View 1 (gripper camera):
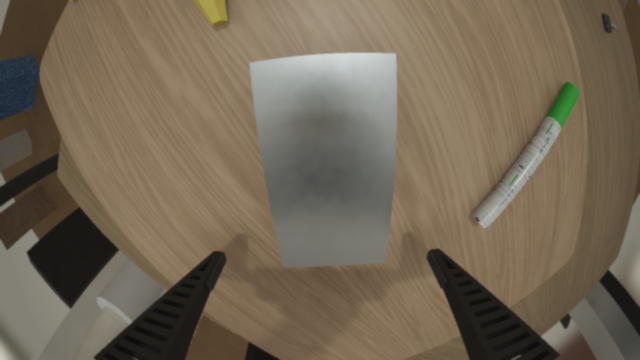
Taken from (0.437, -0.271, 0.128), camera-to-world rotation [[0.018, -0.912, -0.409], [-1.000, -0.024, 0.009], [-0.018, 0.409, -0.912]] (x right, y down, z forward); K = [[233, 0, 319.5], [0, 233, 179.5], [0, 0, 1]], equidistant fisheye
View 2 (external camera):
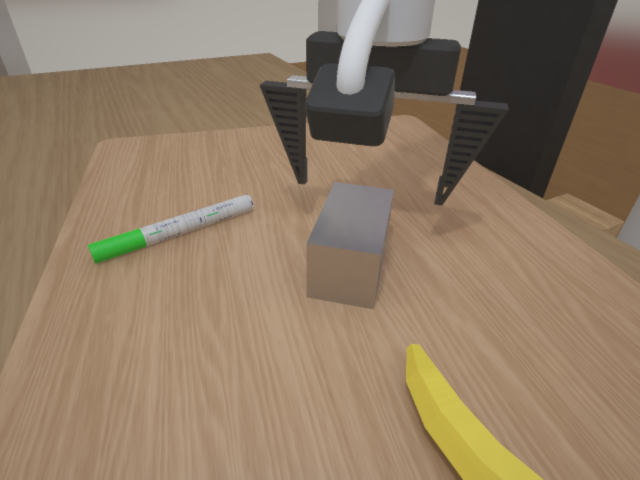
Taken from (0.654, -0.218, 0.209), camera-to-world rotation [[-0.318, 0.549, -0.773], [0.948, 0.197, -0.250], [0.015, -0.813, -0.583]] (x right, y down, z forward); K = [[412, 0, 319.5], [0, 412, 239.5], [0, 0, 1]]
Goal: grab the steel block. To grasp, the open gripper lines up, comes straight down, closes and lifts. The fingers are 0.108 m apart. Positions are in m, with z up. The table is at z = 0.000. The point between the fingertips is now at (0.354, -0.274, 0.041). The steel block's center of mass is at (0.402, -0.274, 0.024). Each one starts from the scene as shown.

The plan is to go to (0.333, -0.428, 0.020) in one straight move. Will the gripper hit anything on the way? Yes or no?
No

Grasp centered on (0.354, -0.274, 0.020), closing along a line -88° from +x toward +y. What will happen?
It slips out as the fingers close.

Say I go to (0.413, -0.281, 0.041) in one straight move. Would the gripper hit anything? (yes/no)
no
